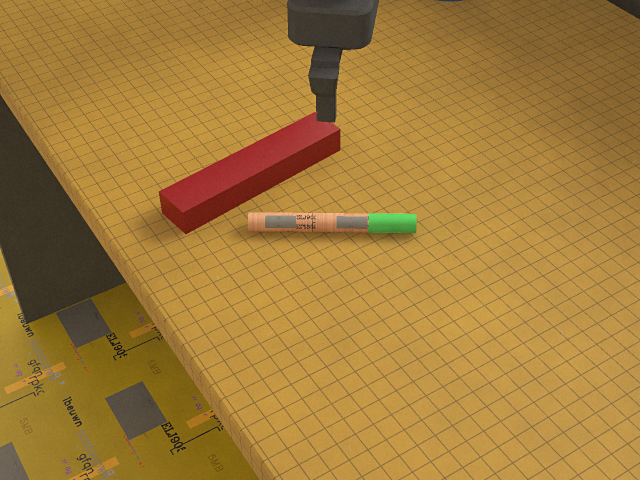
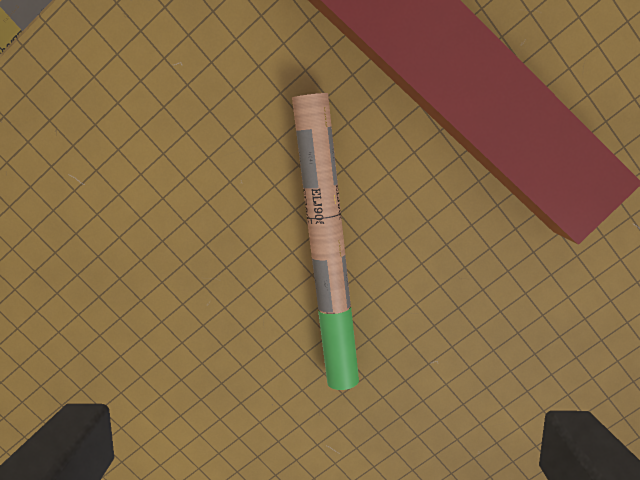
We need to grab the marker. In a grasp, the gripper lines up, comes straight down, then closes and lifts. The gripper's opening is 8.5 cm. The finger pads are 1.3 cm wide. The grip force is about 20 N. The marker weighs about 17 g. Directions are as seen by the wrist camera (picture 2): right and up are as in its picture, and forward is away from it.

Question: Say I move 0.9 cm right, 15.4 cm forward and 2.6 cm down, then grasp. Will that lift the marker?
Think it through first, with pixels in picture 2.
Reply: Open fingertips: (256, 365) and (423, 368)
Their height above the table: 0.6 cm
Way in: clear.
The fingers overlap it by 1.1 cm from their tips.
Width at the pads: 1.7 cm
Once gripped, the pads press on it about 5° from head-on.
Weight: about 17 g
Center of mass: (327, 249), 6.4 cm horizontally from the middle of where it's gripped
The pads can hold that.
Answer: Yes.

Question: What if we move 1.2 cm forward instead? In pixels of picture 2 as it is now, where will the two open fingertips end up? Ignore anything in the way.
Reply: (133, 413) and (518, 418)

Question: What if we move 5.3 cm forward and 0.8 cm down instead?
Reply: (184, 393) and (463, 397)

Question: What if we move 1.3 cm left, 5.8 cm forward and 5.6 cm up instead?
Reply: (149, 183) and (418, 185)

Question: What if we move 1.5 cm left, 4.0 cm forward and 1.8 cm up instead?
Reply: (118, 314) and (423, 318)
